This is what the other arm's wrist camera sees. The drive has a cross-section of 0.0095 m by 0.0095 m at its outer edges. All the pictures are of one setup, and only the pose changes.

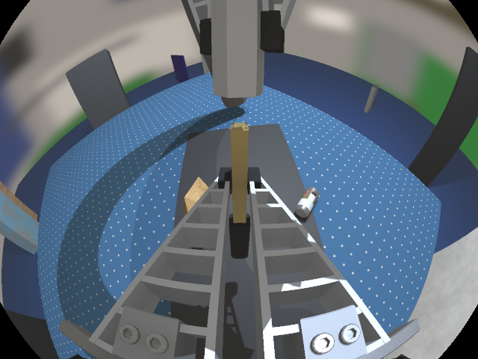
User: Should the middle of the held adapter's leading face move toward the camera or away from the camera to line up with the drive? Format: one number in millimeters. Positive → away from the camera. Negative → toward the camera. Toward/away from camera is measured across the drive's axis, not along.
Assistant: 10.4
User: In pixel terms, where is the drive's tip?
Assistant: (239, 124)
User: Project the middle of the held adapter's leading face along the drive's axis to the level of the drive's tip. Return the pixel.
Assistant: (238, 130)
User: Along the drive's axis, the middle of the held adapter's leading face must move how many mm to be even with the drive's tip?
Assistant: 17.4 mm

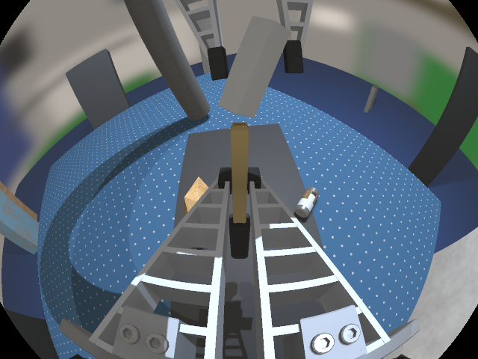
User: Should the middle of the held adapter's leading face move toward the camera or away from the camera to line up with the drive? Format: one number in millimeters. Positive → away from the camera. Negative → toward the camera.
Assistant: -1.8
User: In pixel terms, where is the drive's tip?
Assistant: (239, 124)
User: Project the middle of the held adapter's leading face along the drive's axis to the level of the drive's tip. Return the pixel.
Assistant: (236, 123)
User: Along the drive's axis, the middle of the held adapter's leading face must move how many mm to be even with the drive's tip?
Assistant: 7.7 mm

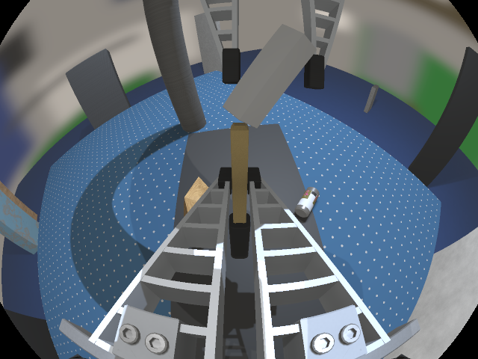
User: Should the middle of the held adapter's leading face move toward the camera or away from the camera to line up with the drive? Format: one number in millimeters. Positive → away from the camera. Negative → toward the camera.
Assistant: 4.3
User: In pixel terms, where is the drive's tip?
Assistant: (239, 124)
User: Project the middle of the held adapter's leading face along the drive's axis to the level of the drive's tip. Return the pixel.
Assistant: (240, 126)
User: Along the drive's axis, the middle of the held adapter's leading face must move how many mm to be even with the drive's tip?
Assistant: 5.9 mm

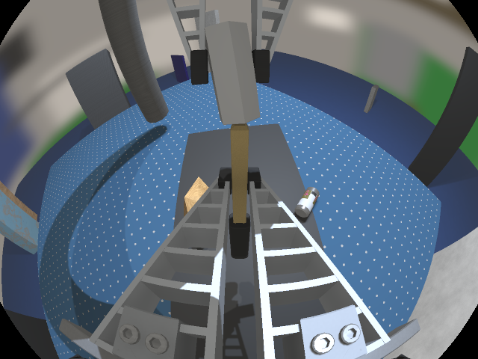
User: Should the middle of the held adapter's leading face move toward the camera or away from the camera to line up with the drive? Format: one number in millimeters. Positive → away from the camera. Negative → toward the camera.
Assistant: 0.0
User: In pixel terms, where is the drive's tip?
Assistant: (239, 124)
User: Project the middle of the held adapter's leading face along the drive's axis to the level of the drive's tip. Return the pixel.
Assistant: (239, 124)
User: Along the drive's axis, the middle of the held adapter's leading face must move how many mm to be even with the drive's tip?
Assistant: 3.2 mm

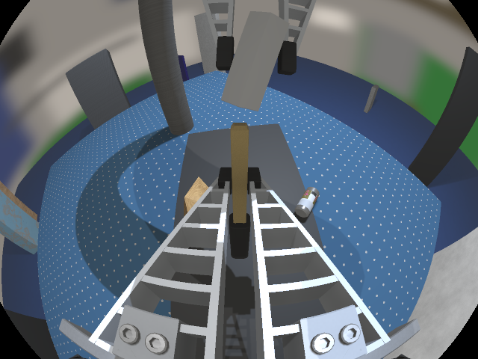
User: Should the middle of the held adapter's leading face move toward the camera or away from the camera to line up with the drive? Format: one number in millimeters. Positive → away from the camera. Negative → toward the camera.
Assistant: -1.5
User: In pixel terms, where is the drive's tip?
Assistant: (239, 124)
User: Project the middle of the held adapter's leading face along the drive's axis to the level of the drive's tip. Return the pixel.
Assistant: (240, 123)
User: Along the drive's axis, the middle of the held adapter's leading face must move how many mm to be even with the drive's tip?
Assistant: 10.6 mm

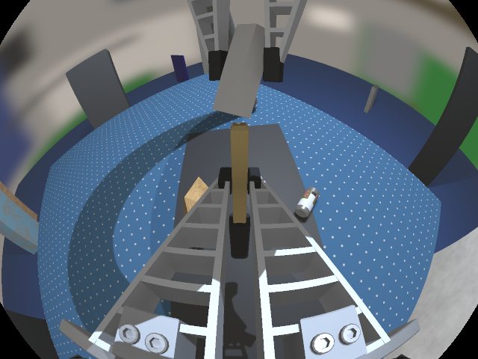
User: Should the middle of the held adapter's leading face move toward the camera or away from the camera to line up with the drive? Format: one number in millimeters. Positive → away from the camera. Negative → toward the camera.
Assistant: -0.5
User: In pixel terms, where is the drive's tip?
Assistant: (239, 124)
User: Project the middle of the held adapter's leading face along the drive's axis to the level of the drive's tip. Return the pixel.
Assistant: (231, 123)
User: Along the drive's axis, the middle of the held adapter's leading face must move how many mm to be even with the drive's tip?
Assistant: 5.6 mm

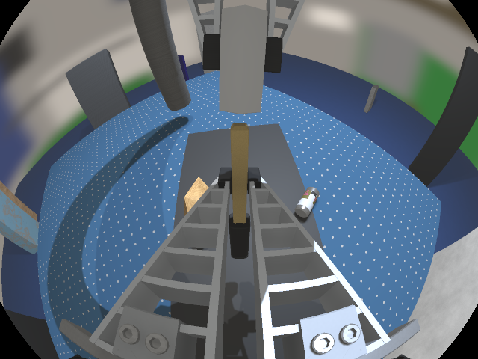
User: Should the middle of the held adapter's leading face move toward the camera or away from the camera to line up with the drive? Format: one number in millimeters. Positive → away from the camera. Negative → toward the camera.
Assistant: 4.1
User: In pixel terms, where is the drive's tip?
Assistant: (239, 124)
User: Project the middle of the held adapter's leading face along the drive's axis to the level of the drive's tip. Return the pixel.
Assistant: (239, 126)
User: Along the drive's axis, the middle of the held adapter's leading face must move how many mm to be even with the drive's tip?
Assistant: 9.2 mm

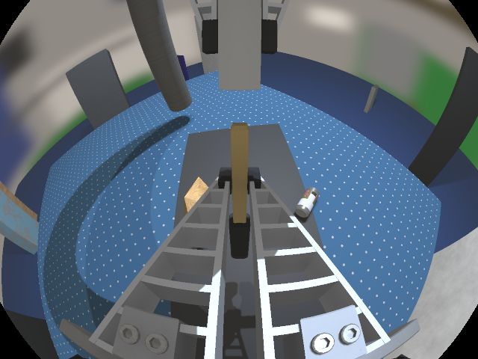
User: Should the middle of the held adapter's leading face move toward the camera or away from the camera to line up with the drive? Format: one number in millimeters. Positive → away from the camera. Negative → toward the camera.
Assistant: 0.0
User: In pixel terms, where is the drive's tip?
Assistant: (239, 124)
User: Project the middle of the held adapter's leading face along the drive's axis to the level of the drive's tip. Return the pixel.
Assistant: (239, 124)
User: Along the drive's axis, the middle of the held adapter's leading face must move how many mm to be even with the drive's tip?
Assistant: 18.9 mm
